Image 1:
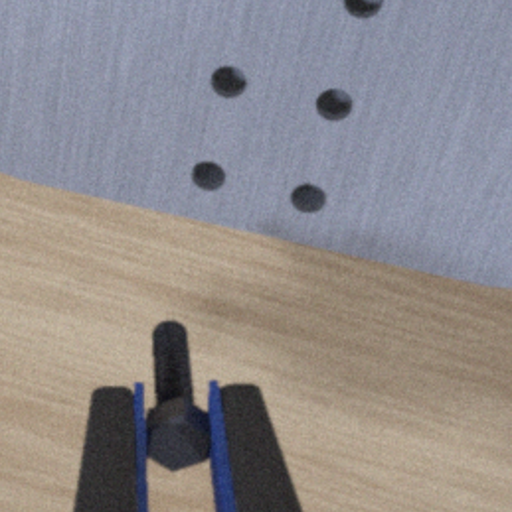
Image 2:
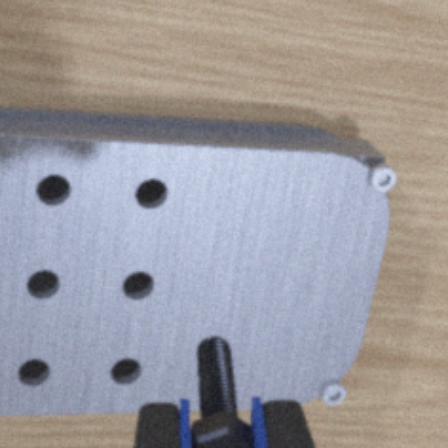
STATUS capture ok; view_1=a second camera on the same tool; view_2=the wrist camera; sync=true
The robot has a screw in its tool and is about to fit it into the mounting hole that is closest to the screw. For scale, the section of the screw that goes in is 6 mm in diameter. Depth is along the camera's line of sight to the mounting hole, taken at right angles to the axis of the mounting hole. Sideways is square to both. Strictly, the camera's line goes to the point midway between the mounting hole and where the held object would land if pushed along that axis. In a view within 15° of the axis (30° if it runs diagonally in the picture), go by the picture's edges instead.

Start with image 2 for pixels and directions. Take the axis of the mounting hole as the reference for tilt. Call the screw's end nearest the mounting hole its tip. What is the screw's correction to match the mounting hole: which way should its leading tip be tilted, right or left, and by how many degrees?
Left, 12.0 degrees
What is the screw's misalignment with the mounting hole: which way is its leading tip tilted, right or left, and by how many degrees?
Right, 12.0 degrees
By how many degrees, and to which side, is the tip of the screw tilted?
12.0° to the right
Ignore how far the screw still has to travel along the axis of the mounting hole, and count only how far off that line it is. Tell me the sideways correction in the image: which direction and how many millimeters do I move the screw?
Right, 1.4 mm
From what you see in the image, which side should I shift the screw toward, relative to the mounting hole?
The right
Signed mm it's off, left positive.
1.4 mm
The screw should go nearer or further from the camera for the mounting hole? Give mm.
Nearer, 3.3 mm.
